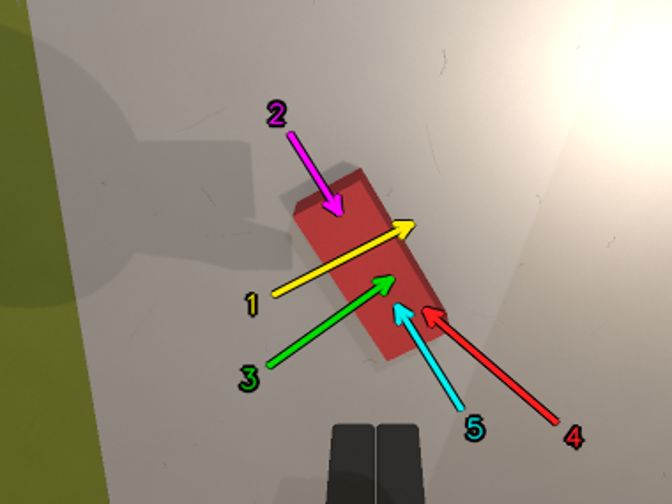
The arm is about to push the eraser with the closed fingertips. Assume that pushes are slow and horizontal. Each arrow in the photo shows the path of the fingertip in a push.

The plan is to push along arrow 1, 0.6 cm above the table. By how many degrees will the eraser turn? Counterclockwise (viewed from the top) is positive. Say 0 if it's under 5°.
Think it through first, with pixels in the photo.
The push goes from (274, 294) to (411, 224).
In the photo, it goes mostly right.
The center of mass is at (374, 267).
The push's line passes above the center of mass.
Pushing right, above the center of mass, turns it clockwise.
Answer: -53
